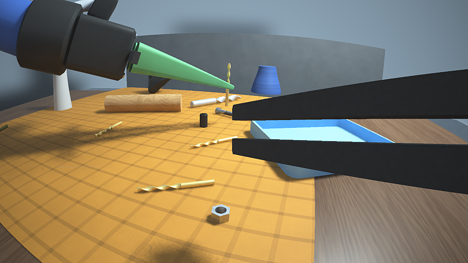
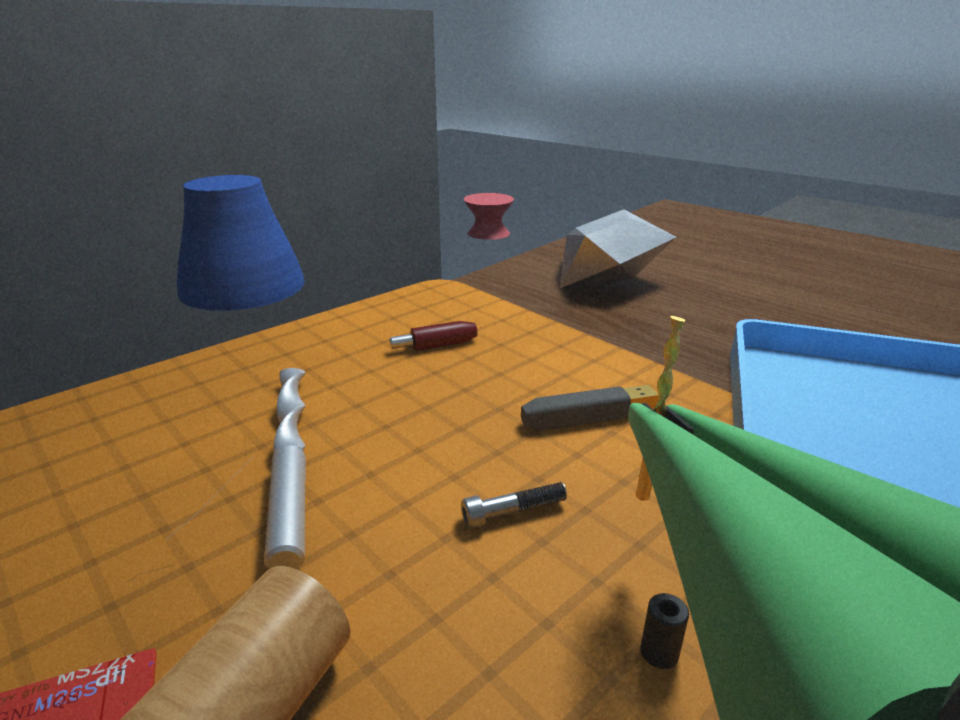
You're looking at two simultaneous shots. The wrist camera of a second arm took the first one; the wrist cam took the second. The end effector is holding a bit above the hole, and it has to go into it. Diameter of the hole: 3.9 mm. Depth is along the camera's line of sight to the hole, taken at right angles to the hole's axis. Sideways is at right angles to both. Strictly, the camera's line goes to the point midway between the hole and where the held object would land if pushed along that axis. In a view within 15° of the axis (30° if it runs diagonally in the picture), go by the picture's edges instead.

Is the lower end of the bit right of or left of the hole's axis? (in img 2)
left

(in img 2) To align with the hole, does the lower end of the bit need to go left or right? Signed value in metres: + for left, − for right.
-0.0107

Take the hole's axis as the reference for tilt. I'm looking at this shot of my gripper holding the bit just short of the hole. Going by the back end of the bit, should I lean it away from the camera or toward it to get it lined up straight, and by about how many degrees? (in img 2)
Toward the camera, 2°

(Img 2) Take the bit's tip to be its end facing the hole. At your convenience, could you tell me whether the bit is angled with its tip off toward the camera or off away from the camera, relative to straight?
Toward

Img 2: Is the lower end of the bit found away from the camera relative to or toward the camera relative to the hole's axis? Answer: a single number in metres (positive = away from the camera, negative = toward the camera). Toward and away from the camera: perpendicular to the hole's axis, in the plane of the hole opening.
0.0282

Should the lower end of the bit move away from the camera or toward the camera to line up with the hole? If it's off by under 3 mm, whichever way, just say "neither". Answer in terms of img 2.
toward

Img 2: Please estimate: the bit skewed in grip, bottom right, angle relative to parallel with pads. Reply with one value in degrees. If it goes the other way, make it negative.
0

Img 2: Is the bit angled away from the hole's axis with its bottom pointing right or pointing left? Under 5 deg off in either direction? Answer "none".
none
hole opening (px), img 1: x=203, y=114
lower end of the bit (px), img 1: x=226, y=106
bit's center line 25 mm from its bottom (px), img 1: x=227, y=85
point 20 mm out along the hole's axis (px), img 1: x=203, y=96
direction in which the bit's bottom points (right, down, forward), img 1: [-0.07, 0.94, 0.34]
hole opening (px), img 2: x=668, y=607
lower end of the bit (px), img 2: x=642, y=497
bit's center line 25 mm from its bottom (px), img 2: x=658, y=417
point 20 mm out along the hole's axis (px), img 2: x=682, y=542
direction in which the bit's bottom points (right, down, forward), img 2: [-0.03, 0.89, 0.46]
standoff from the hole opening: 0.0065 m
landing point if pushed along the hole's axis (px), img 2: x=639, y=515
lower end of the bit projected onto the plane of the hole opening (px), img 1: x=226, y=111
